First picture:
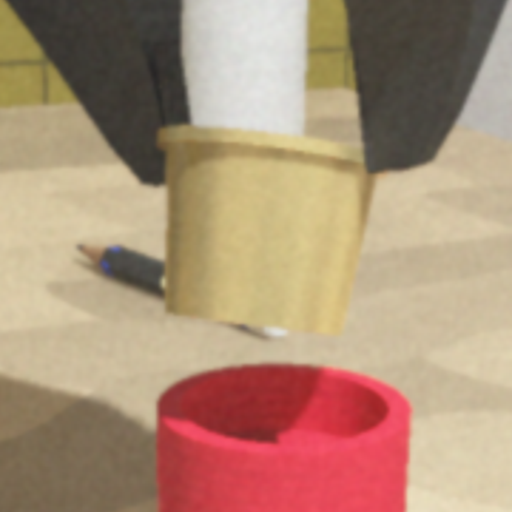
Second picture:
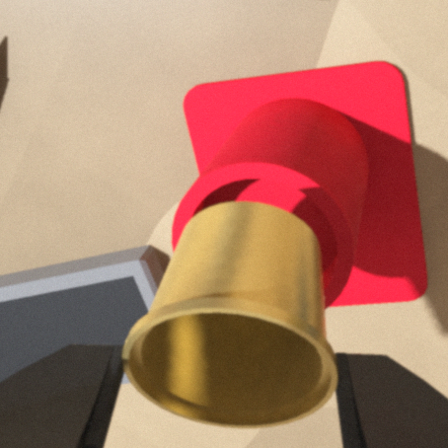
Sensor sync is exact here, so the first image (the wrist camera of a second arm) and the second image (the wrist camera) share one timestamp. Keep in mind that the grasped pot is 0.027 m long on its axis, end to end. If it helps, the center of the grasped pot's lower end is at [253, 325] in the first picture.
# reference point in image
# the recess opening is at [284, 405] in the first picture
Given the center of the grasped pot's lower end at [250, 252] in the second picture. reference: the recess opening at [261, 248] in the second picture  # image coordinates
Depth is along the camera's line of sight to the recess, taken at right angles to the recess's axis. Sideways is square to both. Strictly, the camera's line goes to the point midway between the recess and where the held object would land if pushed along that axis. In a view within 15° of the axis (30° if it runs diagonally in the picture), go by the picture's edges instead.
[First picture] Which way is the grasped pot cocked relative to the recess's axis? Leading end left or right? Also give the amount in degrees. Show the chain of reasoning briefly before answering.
Leading end at [253, 325]
20 mm back along its center line: [269, 193]
If it were straight, that would be at [255, 194]
The difference has a component of 13.4 px right
At about 6.76 px/mm, that's 13.4 / 6.76 = 2.0 mm
Its back end leans asin(2.0 / 20) = 6° that way, so its leading end points left
=> 6° left

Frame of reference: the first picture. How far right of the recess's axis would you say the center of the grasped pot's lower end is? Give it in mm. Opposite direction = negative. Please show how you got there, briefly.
Leading end at [253, 325], recess at [284, 405]
Gap along the axis ≈ 15.0 mm
Pushed straight in, it lands at [251, 417]
Its miss has a component of 32.6 px left
Scale that way ≈ 6.41 px/mm
Offset = 32.6 / 6.41 = 5.1 mm
=> -5.1

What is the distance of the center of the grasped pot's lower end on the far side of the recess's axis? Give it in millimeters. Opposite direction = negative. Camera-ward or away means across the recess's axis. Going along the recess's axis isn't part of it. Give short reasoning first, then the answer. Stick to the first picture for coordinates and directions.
The first picture: leading end at [253, 325], recess at [284, 405]
The second picture: leading end at [250, 252], recess at [261, 248]
Let g be the gap along the axis, d the offset away from the first picture's camera, and s the offset to the right in the first picture
s ≈ -5.1 mm
In the first picture it looks 11.9 mm out along the axis: 0.93 g + 0.36 d = 11.9
In the second picture it looks -1.6 mm across the axis (right is positive): 0.8 d - 0.6 s = -1.6
Solving: g = 15.1 mm, d = -5.8 mm
=> -5.8

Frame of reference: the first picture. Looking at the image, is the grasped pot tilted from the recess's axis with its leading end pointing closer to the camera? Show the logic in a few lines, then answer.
If it were straight, the grasped pot would be seen about 72° from end-on
It's seen about 90° from end-on
Its back end leans 90 - 72 = 18° farther from the camera, so its leading end points closer to the camera
=> yes
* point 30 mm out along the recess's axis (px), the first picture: [289, 219]
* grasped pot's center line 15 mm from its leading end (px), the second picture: [240, 315]
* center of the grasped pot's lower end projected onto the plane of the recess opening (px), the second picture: [266, 217]
